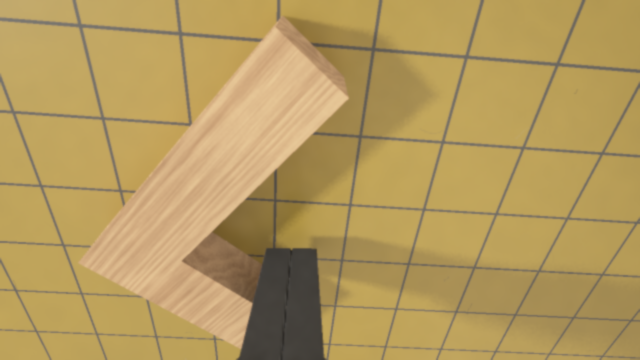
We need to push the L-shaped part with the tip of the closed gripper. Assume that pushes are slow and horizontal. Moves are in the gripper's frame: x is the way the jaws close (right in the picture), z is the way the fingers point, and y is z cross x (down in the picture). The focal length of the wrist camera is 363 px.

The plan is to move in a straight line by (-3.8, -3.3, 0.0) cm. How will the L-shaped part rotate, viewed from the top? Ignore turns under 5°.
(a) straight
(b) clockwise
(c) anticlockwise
a
